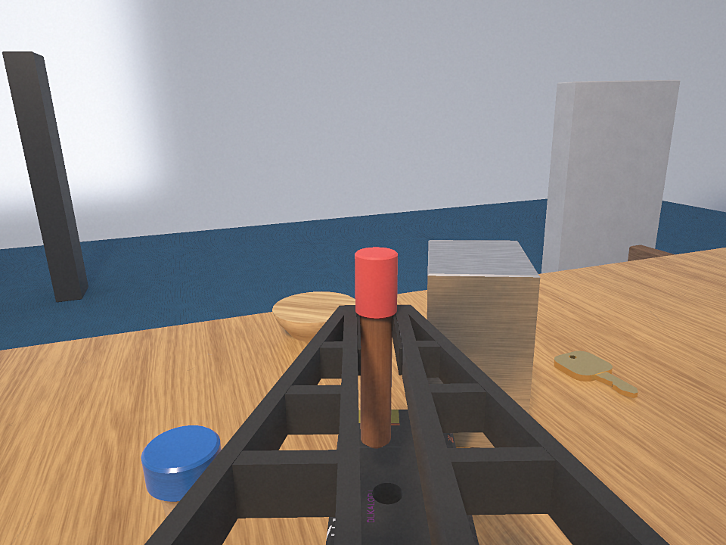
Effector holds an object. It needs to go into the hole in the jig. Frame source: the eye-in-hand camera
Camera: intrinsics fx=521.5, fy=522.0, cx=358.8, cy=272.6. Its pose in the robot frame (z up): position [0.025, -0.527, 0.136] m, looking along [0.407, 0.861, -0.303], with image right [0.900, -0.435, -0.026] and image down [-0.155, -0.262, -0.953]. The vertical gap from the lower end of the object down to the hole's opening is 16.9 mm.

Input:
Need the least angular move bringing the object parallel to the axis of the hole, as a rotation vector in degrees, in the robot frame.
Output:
[0, -1, 0]
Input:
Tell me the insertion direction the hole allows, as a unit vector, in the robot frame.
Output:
[0.00, 0.00, -1.00]
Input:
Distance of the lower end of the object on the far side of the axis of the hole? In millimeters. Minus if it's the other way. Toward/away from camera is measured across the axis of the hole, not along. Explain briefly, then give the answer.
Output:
Tip at x=375, y=442, hole at x=387, y=493
Gap along the axis ≈ 16.9 mm
Pushed straight in, it lands at x=376, y=488
Its miss has a component of 4.5 px further from the camera
Scale that way ≈ 2.26 px/mm
Offset = 4.5 / 2.26 = 2.0 mm
Answer: 2.0
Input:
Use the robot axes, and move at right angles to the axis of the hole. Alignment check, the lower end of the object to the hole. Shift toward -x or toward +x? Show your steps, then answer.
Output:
Move to the right ≈ 3.4 mm, along [0.89, -0.46, 0.00]
Move further from the camera ≈ -2.0 mm, along [0.46, 0.89, 0.00]
x: 3.4 × 0.89 + -2.0 × 0.46 = 2.1 mm
Answer: +x
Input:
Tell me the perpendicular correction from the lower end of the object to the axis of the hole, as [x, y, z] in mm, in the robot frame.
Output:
[2.0, -3.3, 0.0]
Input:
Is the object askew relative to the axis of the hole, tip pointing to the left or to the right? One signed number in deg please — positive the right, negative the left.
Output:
-1
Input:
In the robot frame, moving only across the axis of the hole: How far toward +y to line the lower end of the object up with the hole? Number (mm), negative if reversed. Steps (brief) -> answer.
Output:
Move to the right ≈ 3.4 mm, along [0.89, -0.46, 0.00]
Move further from the camera ≈ -2.0 mm, along [0.46, 0.89, 0.00]
y: 3.4 × -0.46 + -2.0 × 0.89 = -3.3 mm
Answer: -3.3
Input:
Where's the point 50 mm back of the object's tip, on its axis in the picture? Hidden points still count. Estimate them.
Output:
x=376, y=286
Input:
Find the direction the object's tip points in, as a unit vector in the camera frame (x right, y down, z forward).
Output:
[0.01, 0.95, 0.30]
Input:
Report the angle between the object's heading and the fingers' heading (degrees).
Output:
90°
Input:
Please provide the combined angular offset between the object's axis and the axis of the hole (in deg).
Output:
1°
